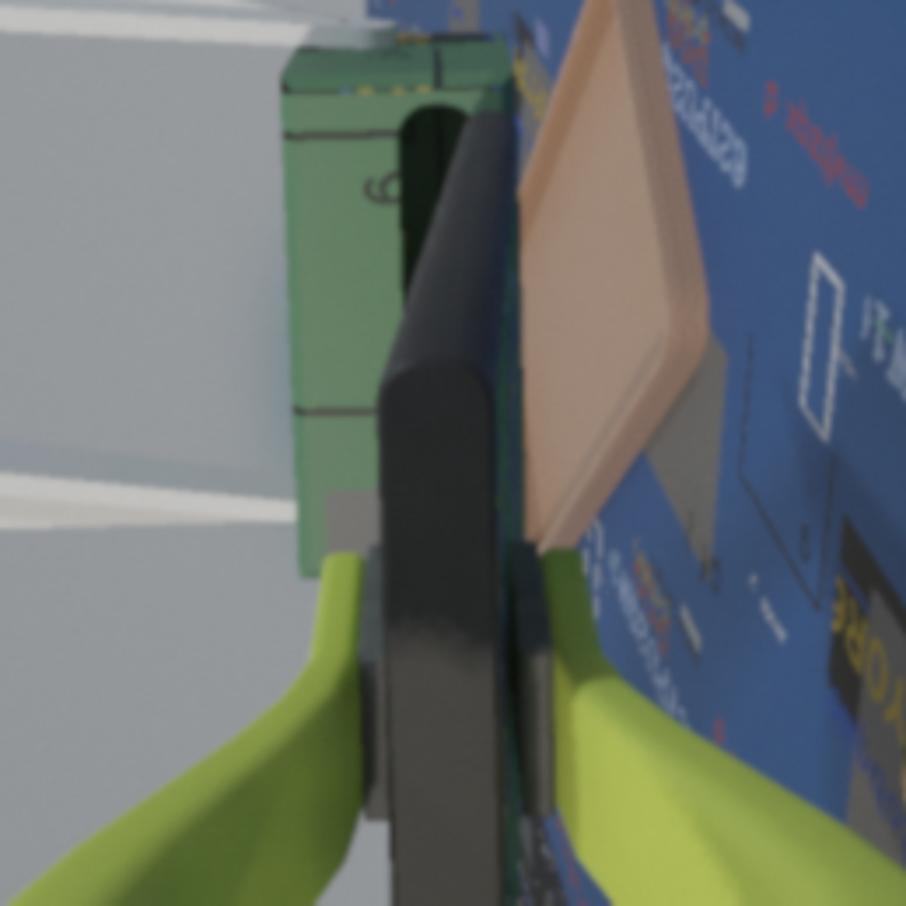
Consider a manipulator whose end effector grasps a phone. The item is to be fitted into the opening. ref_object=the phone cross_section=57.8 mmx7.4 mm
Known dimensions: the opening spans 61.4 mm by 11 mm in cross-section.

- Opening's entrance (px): (442, 324)
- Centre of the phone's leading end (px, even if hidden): (495, 321)
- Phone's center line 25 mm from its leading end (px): (490, 368)
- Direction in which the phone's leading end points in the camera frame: [0.05, -0.09, 0.99]
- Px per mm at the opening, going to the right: 7.3
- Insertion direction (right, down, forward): [0.00, -0.14, 0.99]
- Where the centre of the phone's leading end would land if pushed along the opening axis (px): (495, 317)
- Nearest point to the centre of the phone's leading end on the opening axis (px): (442, 328)

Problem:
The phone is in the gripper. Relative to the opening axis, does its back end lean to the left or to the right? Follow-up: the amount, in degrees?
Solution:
3° left

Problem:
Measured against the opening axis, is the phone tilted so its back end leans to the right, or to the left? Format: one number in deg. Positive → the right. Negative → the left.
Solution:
-3

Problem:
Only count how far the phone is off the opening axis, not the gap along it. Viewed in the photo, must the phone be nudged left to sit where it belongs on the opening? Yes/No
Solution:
Yes

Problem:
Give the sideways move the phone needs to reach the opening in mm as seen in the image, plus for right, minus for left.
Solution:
-7.3 mm

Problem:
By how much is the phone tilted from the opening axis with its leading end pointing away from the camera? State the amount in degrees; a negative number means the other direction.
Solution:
3

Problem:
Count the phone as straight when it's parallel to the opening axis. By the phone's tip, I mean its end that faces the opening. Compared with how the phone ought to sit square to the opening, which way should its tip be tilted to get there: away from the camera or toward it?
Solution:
Toward it

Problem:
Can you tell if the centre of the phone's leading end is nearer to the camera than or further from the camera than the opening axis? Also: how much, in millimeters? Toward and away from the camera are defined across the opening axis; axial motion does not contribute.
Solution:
0.5 mm nearer
